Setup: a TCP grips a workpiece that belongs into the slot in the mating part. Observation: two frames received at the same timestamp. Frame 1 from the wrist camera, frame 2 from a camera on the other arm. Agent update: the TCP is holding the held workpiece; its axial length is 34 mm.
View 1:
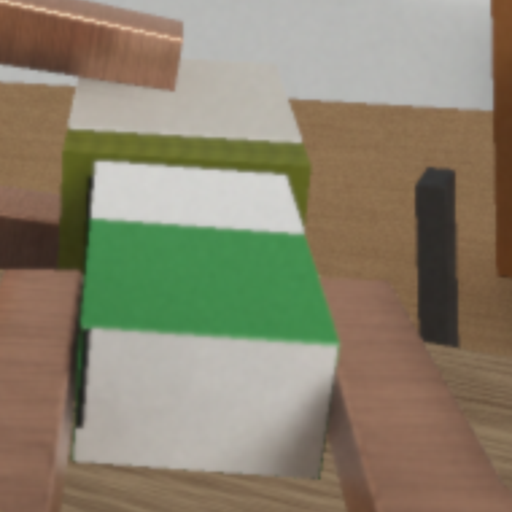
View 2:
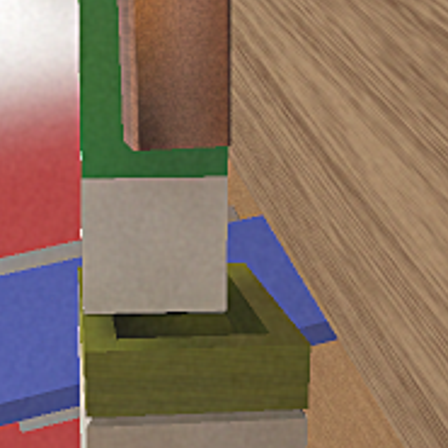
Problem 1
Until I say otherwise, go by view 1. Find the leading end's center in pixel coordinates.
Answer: (185, 221)

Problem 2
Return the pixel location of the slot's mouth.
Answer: (180, 239)

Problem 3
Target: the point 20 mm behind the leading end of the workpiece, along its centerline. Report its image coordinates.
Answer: (194, 315)

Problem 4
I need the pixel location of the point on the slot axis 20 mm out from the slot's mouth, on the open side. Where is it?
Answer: (185, 334)

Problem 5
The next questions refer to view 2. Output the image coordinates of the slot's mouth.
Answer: (177, 300)

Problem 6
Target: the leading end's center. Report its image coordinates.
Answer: (146, 284)

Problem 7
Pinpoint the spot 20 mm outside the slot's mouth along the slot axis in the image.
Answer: (179, 130)

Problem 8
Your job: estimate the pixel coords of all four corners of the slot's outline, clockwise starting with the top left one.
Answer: (104, 273), (225, 270), (270, 334), (116, 339)

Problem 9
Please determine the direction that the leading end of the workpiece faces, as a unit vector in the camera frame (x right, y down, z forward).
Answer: [0.00, 0.98, 0.18]

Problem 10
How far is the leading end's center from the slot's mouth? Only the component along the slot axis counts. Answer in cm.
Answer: 0.20 cm

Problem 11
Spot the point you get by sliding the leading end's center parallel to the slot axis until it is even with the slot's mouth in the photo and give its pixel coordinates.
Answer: (146, 300)

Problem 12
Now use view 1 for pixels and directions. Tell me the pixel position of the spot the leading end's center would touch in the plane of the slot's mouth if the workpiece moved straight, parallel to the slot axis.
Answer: (185, 213)

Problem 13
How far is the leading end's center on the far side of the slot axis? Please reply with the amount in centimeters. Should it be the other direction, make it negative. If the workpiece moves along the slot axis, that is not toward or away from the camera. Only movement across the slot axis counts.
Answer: -0.37

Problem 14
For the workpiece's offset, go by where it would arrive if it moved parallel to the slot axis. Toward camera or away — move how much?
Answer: 3.7 mm away from the camera.

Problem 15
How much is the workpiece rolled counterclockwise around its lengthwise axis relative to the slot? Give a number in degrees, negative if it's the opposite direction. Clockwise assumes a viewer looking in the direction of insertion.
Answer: -1

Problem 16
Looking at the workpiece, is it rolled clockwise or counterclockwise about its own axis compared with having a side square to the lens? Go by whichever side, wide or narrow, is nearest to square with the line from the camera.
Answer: Clockwise

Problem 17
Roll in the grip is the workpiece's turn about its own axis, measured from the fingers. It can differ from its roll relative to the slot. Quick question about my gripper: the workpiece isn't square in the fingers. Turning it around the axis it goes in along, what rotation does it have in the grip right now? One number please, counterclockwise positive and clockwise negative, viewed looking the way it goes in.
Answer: -3°

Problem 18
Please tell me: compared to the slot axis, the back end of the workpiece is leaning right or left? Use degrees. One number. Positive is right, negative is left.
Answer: +1
